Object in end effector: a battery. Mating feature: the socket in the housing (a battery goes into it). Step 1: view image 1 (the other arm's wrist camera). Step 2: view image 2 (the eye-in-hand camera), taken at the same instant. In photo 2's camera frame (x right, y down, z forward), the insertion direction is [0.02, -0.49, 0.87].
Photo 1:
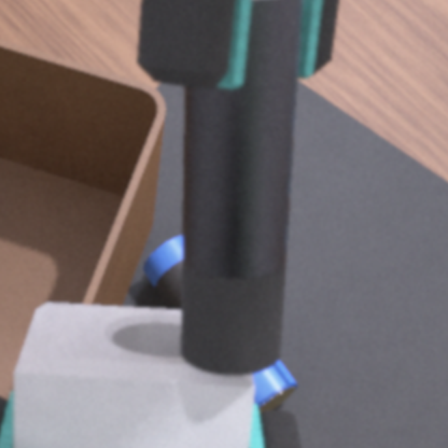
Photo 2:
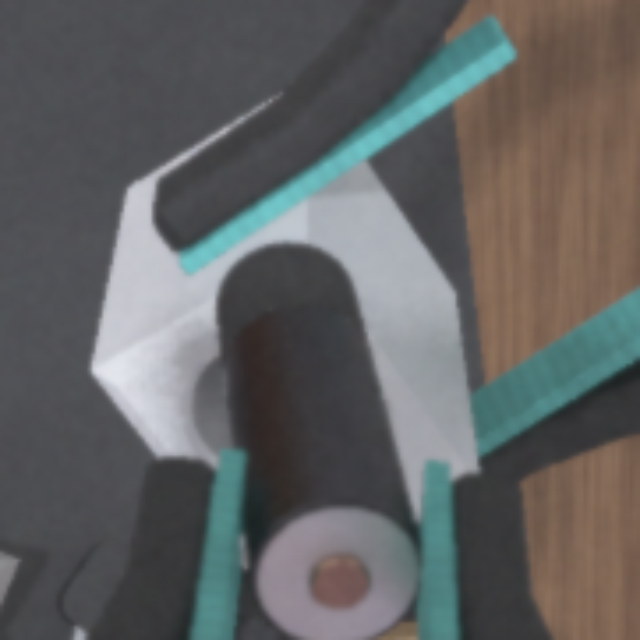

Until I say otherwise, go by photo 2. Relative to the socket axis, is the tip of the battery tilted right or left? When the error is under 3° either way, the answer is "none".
Left
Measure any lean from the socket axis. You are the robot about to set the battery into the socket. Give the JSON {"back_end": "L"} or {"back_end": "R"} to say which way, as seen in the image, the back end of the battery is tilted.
{"back_end": "R"}
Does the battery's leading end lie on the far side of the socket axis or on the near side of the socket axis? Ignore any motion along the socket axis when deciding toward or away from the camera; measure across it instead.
Near side
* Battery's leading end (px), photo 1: (230, 354)
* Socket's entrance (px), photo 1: (164, 334)
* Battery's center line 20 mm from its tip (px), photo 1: (235, 222)
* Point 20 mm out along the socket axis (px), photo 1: (172, 204)
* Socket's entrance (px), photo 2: (267, 412)
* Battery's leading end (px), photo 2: (285, 305)
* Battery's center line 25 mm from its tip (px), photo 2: (309, 425)
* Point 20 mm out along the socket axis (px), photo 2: (263, 513)
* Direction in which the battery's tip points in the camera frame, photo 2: [-0.08, -0.49, 0.87]
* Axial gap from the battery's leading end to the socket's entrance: 0.8 mm
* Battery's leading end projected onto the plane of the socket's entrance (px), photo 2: (285, 301)
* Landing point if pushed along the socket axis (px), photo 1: (229, 359)
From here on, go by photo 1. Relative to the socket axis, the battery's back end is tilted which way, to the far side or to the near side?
Near side
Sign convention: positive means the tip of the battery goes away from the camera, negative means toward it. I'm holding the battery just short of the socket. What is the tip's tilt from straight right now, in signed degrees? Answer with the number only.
4.7
